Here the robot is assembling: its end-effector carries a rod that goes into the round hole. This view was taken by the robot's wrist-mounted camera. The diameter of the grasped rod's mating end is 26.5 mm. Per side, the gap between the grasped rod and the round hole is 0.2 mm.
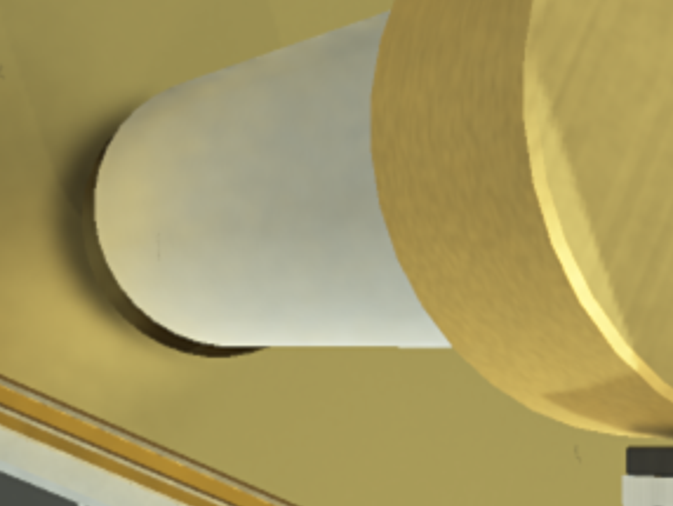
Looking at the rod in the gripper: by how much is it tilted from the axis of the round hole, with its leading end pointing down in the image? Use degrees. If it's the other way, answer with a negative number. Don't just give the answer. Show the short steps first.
Leading end at (231, 212)
50 mm back along its center line: (455, 175)
If it were straight, that would be at (457, 152)
The difference has a component of 22.4 px down in the image
At about 13.15 px/mm, that's 22.4 / 13.15 = 1.7 mm
Its back end leans asin(1.7 / 50) = 2° that way, so its leading end points up in the image
Final answer: -2

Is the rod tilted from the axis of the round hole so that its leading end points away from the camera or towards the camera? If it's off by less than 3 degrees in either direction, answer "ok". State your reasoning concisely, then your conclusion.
If it were straight, the rod would be seen about 20° from end-on
It's seen about 20° from end-on
Its back end leans 20 - 20 = 0°
Final answer: ok
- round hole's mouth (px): (216, 226)
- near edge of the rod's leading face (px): (101, 245)
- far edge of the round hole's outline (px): (334, 195)
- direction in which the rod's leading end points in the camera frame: [-0.58, -0.02, 0.81]
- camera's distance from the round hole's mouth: 20.0 cm
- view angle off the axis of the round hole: 20 degrees
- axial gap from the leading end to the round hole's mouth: 7.4 mm
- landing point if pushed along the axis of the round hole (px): (206, 218)
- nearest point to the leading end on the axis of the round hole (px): (242, 220)
